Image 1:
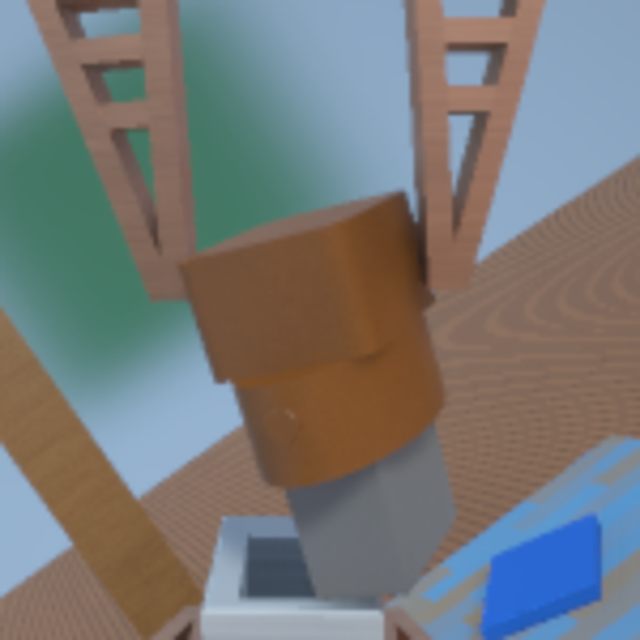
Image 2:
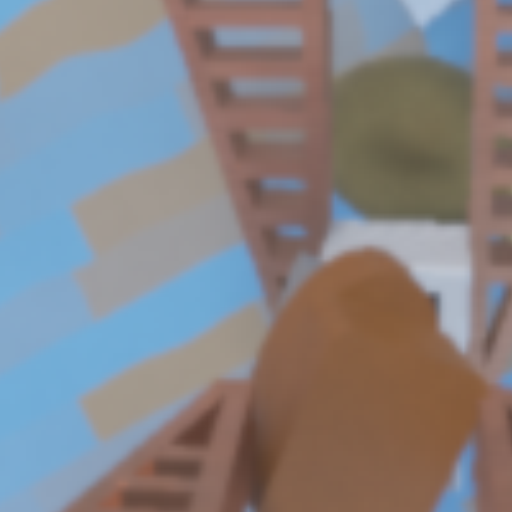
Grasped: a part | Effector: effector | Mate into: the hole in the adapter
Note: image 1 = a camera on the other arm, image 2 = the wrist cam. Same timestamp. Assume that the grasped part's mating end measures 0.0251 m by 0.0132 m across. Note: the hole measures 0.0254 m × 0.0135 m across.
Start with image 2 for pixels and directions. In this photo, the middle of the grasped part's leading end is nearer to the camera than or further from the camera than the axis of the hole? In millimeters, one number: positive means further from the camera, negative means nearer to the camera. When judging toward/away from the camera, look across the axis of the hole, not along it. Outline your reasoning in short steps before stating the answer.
Image 2: tip at [307, 332], hole at [396, 363]
Image 1: tip at [391, 559], hole at [289, 565]
Let g be the gap along the axis, d the offset away from image 2's camera, and s the offset to the right in image 2
s ≈ -15.4 mm
In image 2 it looks -3.4 mm out along the axis: 0.37 g + 0.92 d + 0.09 s = -3.4
In image 1 it looks 1.1 mm out along the axis: 0.93 g + 0.35 d + 0.07 s = 1.1
Solving: g = 3.7 mm, d = -3.7 mm
=> -3.7
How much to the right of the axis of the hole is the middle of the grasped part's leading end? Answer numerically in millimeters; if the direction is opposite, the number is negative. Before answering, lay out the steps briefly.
Tip at [307, 332], hole at [396, 363]
Gap along the axis ≈ 3.7 mm
Pushed straight in, it lands at [309, 324]
Its miss has a component of 93.2 px to the left
Scale that way ≈ 6.05 px/mm
Offset = 93.2 / 6.05 = 15.4 mm
=> -15.4
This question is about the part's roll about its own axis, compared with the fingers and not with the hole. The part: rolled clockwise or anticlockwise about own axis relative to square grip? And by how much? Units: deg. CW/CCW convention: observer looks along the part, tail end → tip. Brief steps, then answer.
Across its tip, its midline runs from [280, 397] to [334, 266]
Square in the fingers, that would run from [306, 400] to [307, 262]
So it's rolled about 22° clockwise
=> clockwise, 22 degrees
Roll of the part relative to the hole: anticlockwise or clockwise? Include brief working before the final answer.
Across its tip, its midline runs from [280, 397] to [334, 266]
Matched to the hole, that would run from [306, 400] to [306, 262]
So it's rolled about 22° clockwise
=> clockwise
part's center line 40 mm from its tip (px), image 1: [314, 284]
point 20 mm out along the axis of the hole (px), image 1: [289, 433]
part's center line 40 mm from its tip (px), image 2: [358, 432]
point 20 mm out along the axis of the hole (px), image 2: [390, 412]
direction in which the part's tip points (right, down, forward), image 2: [-0.11, -0.38, 0.92]
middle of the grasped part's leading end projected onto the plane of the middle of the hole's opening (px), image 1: [390, 583]
